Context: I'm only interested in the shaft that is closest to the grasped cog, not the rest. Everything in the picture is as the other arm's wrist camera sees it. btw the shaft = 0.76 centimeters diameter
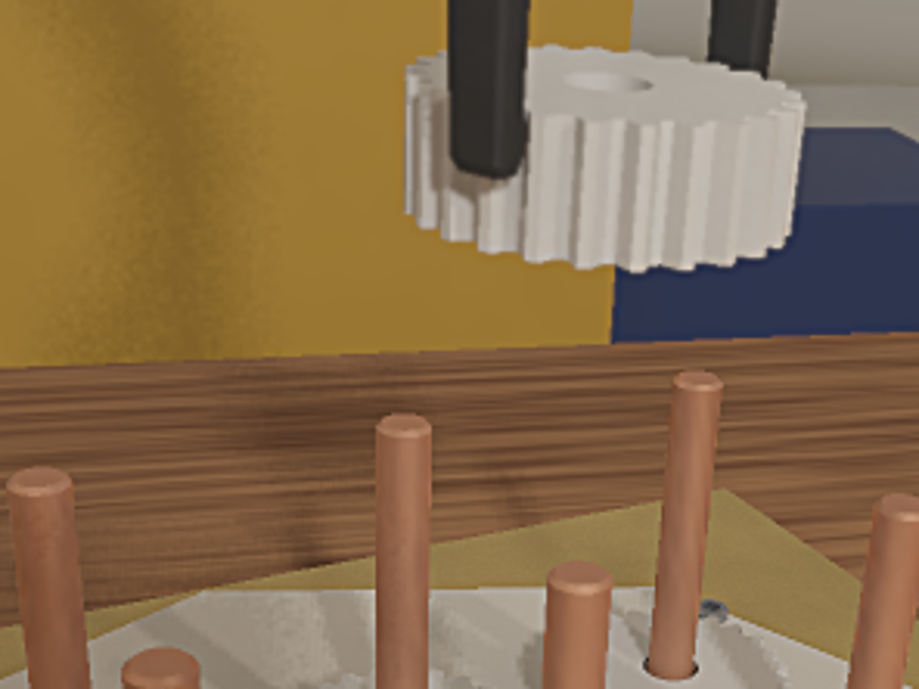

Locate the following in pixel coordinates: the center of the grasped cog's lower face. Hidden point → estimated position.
[597, 213]
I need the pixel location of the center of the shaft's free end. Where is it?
[580, 572]
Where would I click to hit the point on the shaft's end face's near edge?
[579, 584]
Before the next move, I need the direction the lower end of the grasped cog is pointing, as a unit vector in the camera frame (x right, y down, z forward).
[-0.08, 0.89, 0.45]
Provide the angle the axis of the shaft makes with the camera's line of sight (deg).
63
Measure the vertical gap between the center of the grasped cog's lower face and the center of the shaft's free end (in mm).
41.5
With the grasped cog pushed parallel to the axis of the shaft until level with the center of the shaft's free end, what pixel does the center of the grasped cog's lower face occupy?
[574, 570]
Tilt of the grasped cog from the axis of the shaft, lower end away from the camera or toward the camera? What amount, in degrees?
0°
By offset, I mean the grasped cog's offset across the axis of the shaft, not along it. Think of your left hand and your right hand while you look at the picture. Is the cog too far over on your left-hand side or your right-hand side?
It's too far over on the left-hand side.
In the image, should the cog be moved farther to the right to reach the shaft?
Yes
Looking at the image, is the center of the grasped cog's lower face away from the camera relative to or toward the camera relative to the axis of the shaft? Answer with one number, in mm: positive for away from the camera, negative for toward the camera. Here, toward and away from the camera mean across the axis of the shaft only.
0.5
